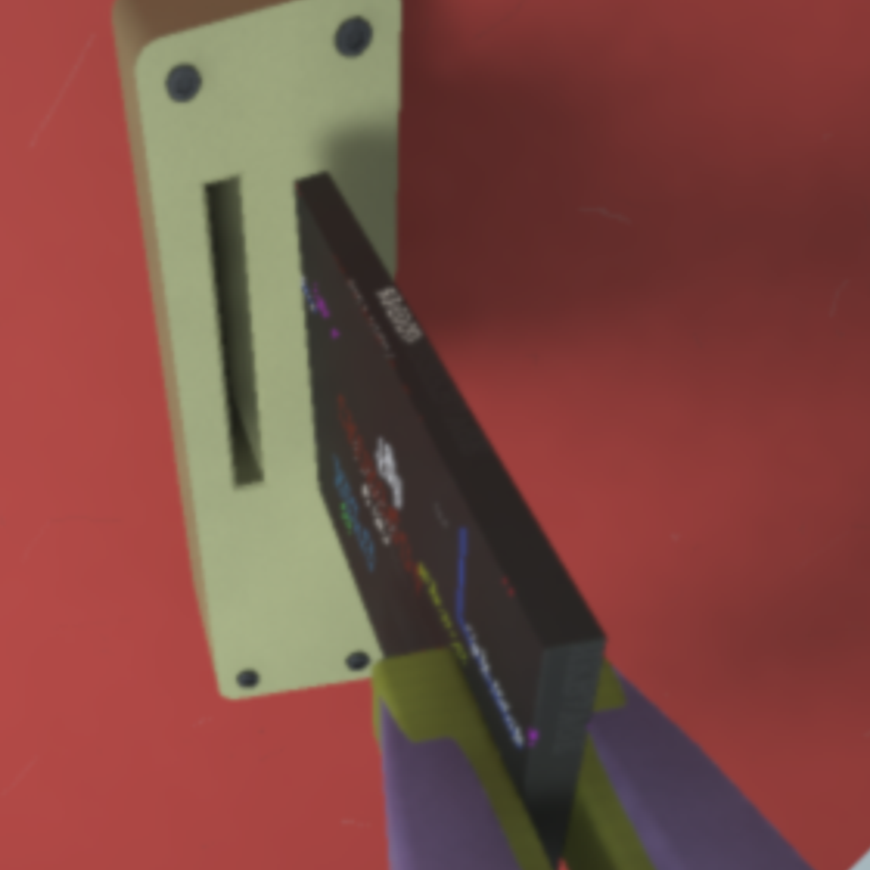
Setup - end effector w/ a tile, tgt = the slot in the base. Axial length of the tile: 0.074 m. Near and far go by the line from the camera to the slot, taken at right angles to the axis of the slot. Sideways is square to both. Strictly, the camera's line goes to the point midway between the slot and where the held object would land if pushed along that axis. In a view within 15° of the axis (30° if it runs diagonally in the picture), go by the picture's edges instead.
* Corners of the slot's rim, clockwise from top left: [205, 185], [240, 177], [265, 483], [236, 489]
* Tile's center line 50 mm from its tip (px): [445, 619]
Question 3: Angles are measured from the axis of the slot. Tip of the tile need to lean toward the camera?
No
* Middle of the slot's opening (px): [238, 350]
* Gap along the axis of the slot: 11 mm
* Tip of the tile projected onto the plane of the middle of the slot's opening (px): [303, 313]
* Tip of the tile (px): [321, 348]
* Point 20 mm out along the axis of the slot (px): [267, 422]
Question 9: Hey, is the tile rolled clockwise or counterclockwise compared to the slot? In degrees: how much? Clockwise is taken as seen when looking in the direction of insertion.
Counterclockwise, 3°
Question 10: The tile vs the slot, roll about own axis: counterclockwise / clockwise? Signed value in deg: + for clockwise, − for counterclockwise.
-3
